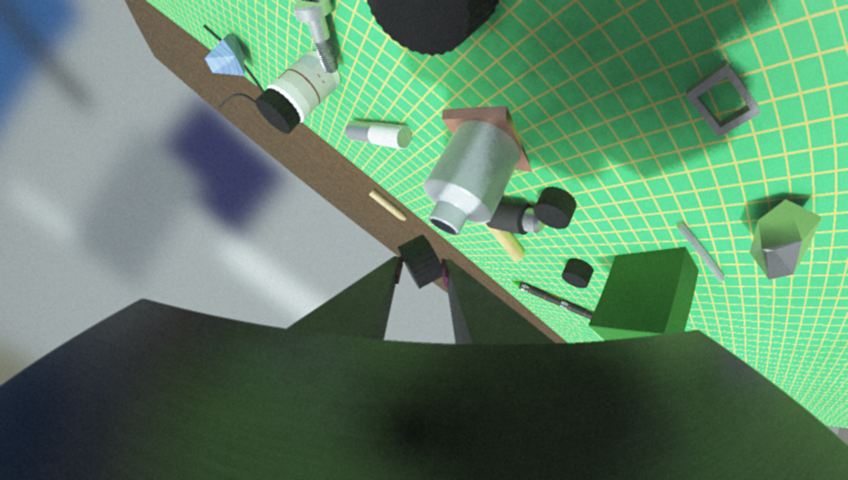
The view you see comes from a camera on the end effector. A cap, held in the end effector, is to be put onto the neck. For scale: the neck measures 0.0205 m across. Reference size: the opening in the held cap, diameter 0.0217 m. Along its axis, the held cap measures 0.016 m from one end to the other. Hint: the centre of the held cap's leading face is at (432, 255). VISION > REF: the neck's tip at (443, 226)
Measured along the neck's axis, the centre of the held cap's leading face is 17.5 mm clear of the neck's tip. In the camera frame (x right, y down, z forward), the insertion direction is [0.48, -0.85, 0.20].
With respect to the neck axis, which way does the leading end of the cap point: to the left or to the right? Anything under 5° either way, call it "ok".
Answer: right

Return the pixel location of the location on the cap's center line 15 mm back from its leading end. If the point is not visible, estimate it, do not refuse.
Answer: (409, 267)

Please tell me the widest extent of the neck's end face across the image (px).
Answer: 34 px

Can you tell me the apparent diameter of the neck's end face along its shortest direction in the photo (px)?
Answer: 9 px

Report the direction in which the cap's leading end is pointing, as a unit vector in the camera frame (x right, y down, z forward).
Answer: [0.88, -0.45, 0.14]

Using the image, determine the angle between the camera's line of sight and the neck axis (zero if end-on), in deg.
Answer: 75°

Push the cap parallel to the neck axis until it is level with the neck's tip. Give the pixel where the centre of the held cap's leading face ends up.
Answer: (447, 228)

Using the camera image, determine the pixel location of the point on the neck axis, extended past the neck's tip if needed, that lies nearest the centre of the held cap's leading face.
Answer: (428, 252)
